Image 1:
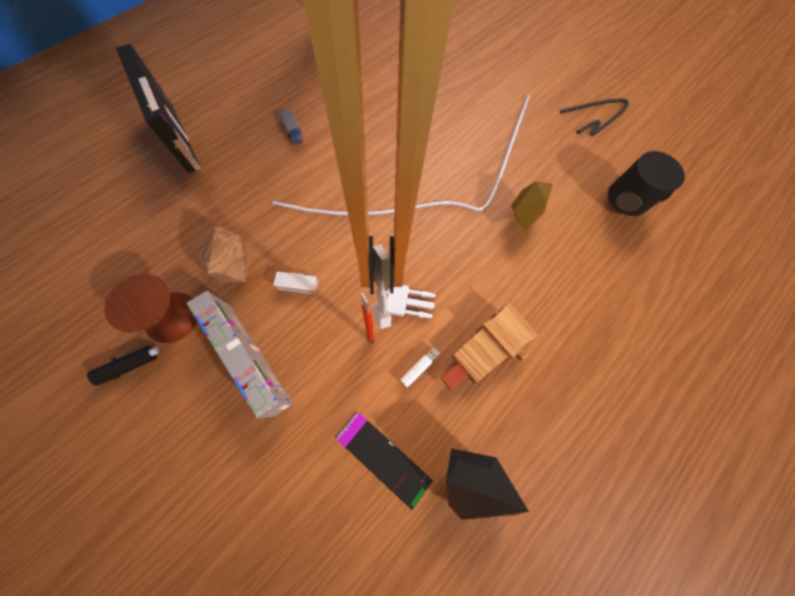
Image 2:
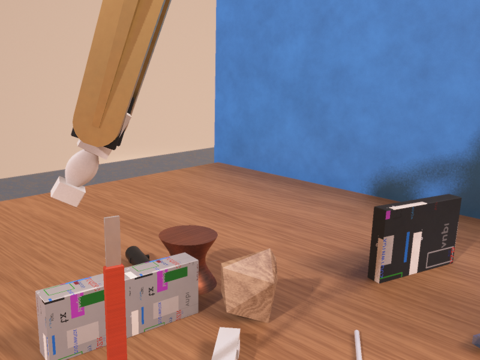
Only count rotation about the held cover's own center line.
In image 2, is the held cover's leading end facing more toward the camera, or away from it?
away
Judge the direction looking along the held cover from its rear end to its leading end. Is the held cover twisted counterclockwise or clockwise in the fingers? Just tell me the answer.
counterclockwise
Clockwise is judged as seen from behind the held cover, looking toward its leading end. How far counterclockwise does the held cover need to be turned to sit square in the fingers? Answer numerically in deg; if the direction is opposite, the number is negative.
-20
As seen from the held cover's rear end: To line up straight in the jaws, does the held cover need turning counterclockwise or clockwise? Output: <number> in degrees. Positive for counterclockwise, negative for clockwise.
-20
